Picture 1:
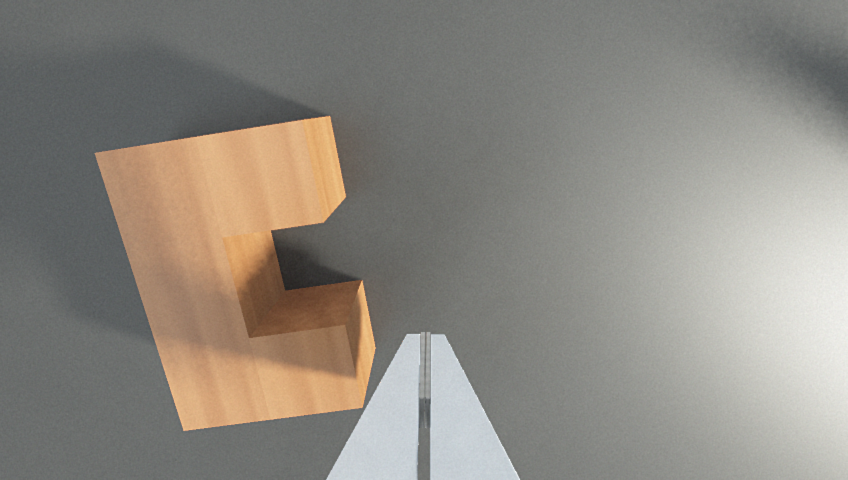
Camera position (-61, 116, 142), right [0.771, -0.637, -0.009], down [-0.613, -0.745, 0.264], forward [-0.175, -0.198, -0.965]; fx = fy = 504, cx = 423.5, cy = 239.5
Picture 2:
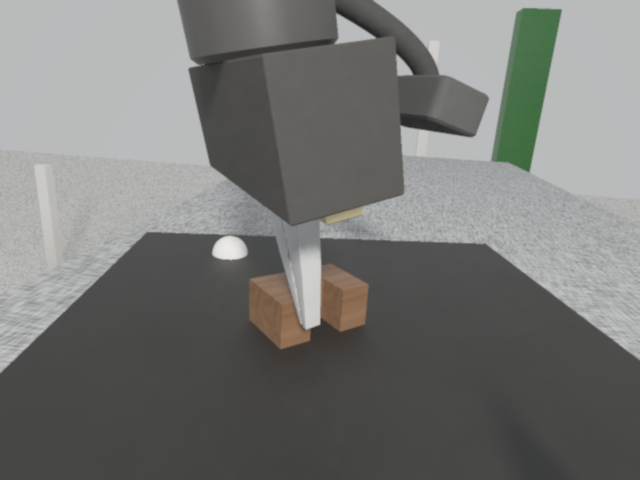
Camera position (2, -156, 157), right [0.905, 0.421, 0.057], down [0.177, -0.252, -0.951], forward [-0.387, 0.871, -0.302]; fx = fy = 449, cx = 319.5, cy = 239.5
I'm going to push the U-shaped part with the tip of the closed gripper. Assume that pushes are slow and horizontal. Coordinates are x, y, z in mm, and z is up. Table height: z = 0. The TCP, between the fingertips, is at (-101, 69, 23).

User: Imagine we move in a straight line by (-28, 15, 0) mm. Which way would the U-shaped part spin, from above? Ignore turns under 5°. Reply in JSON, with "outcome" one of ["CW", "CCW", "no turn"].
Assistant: {"outcome": "CW"}
